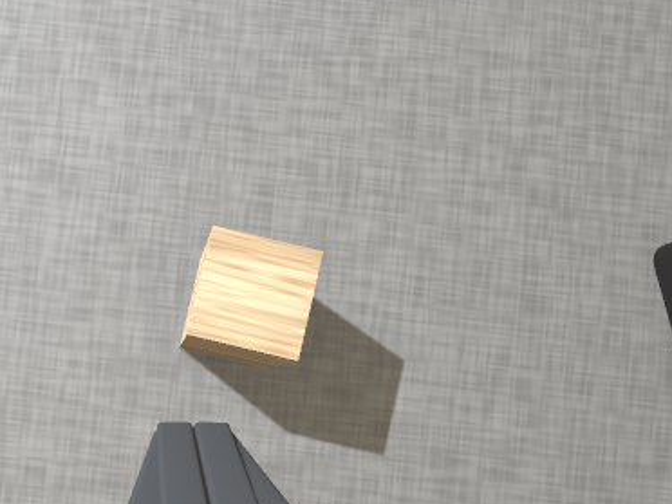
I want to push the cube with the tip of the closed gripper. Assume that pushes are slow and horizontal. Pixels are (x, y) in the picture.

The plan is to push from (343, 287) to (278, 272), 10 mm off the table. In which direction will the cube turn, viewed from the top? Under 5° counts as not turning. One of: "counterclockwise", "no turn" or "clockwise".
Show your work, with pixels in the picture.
In the picture, it goes mostly left.
The center of mass is at (243, 304). Projected to the push's height, it's at (239, 309).
The push's line passes above the center of mass.
Pushing left, above the center of mass, turns it counterclockwise.
Answer: counterclockwise
